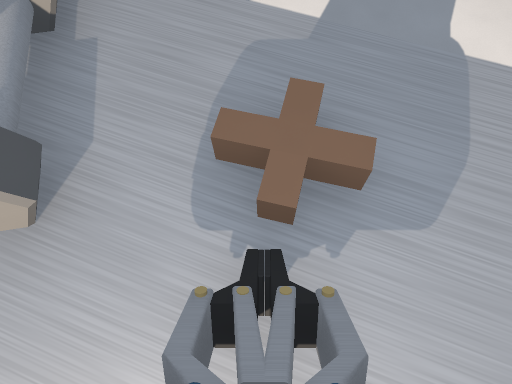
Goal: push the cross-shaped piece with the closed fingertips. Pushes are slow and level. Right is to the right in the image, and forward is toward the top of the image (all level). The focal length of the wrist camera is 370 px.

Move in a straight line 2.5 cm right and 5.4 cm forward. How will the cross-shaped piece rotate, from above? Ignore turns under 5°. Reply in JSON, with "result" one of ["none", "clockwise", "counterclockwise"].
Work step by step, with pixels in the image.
The push goes from (264, 268) to (310, 162).
In the image, it goes mostly up.
The center of mass is at (291, 149).
The push's line passes right of the center of mass.
Pushing up, right of the center of mass, turns it counterclockwise.
Answer: {"result": "counterclockwise"}

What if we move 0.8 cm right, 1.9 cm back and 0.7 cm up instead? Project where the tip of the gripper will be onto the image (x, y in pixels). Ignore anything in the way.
(284, 310)

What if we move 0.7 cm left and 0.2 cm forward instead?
(249, 263)

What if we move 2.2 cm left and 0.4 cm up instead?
(215, 266)
